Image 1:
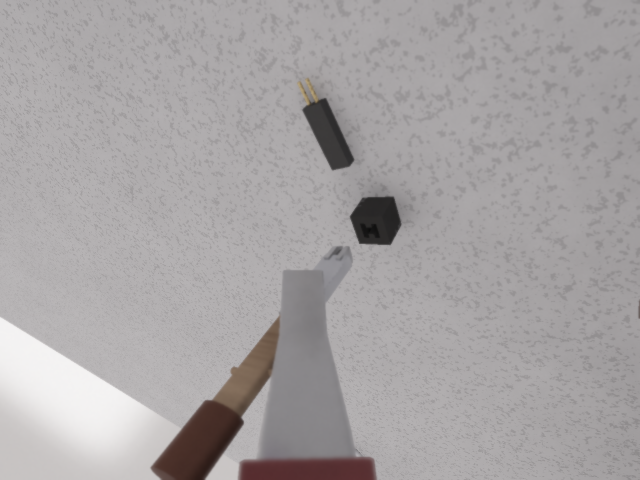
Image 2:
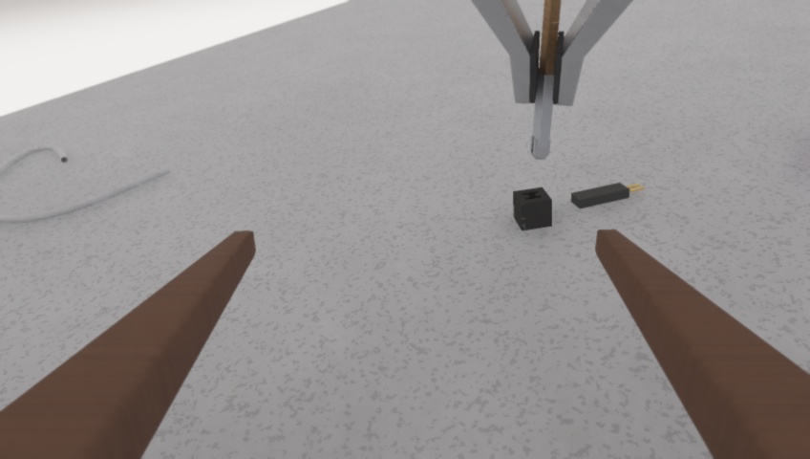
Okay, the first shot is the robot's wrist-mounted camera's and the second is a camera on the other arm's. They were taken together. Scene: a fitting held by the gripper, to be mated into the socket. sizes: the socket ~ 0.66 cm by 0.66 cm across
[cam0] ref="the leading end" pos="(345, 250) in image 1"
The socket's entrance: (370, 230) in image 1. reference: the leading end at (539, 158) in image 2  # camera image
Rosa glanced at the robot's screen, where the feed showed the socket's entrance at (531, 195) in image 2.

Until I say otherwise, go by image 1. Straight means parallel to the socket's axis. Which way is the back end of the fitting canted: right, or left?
It's canted left.
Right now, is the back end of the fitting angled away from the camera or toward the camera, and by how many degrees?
Toward the camera, 4 degrees
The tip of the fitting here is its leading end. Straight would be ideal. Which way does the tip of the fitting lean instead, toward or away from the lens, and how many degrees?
Away from the lens, 4°
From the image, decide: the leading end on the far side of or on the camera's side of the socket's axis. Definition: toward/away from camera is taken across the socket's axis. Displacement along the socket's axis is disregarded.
Camera's side
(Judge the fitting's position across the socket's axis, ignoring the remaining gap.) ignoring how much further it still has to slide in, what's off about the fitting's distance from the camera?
it's too close
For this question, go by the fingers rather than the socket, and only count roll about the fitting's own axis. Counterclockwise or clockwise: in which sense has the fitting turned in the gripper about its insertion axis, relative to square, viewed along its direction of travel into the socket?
Counterclockwise
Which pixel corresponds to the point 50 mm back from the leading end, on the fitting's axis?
(263, 358)
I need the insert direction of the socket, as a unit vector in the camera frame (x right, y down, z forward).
[0.44, -0.64, 0.63]
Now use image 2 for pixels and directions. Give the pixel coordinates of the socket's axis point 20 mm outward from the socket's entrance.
(531, 150)
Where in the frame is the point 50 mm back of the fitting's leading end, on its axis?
(550, 31)
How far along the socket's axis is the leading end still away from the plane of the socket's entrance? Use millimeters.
16 mm
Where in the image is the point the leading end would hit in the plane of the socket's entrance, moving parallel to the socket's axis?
(539, 192)
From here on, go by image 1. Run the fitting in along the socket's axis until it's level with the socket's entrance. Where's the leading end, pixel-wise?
(363, 222)
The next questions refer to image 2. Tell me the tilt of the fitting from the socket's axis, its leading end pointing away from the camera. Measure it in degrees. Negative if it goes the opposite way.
-1
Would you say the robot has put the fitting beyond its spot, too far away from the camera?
Yes
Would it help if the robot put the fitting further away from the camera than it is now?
No
